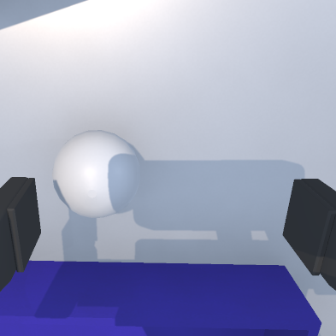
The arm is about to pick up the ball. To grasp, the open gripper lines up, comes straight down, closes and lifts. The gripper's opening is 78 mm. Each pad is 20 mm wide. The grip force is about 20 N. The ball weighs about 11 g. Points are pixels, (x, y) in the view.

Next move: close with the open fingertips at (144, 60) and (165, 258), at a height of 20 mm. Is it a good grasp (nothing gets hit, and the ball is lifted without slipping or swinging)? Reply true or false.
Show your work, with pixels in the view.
Way in: clear.
The fingers overlap it by 7 mm from their tips.
They only catch its edge, so the first finger pushes it aside.
Answer: false
